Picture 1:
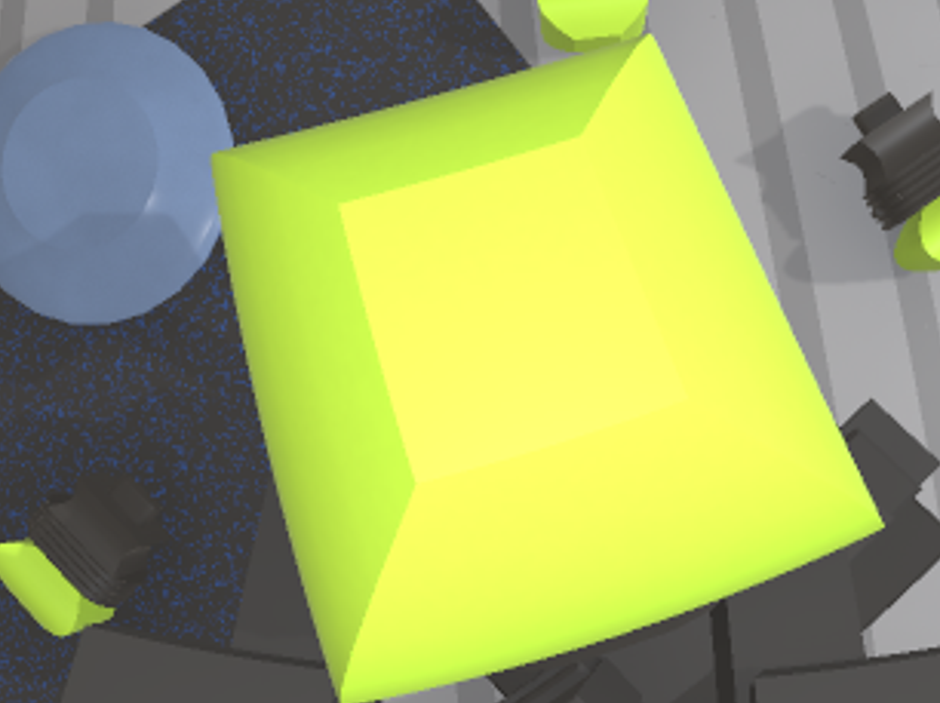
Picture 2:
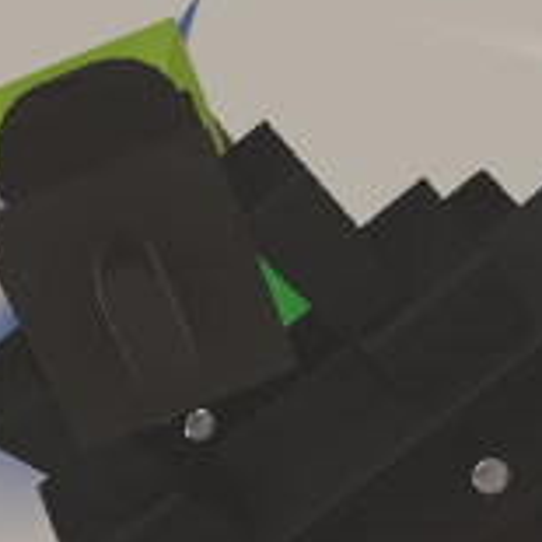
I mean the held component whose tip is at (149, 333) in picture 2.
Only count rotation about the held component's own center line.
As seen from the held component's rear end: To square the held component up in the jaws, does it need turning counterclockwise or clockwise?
Clockwise

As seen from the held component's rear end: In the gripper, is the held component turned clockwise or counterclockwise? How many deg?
Counterclockwise, 19°

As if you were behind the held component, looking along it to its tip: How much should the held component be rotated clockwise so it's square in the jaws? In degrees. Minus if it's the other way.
19
